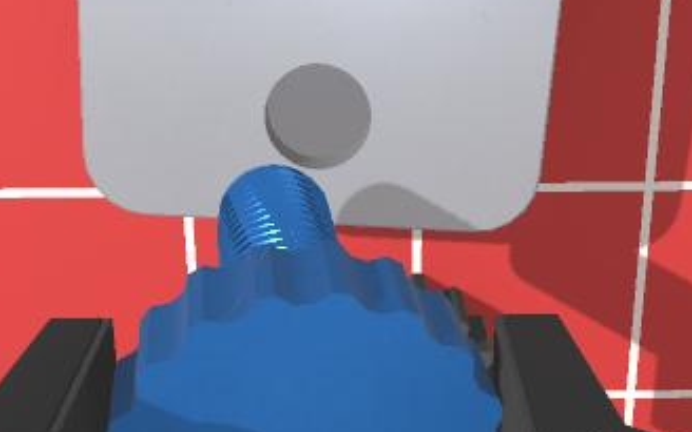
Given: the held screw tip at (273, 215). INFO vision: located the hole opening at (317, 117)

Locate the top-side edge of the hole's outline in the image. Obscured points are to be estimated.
(317, 63)
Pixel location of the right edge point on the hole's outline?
(371, 117)
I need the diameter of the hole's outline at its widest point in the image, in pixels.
107
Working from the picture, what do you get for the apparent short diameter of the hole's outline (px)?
105
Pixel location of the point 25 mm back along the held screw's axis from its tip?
(283, 291)
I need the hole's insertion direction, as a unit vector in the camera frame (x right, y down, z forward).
[0.00, -0.42, 0.91]
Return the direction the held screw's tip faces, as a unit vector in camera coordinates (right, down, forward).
[-0.11, -0.48, 0.87]
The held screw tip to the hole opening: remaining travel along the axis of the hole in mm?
Unclear when looking along the axis: probably 2 to 22 mm. A look from the side would settle it.
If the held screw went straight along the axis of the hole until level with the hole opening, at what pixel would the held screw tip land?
(280, 176)
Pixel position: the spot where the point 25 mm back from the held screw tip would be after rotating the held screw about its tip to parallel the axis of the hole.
(261, 277)
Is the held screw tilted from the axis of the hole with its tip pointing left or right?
left
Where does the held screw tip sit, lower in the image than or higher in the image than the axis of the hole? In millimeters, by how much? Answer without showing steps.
9.3 mm lower
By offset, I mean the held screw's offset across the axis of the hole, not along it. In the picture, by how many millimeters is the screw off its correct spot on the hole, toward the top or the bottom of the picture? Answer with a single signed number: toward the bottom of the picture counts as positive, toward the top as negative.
+9.3 mm
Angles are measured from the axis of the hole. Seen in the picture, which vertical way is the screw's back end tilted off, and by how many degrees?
Down, 4°
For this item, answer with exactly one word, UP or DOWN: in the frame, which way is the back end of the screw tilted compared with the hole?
DOWN
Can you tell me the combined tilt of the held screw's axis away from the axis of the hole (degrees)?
7
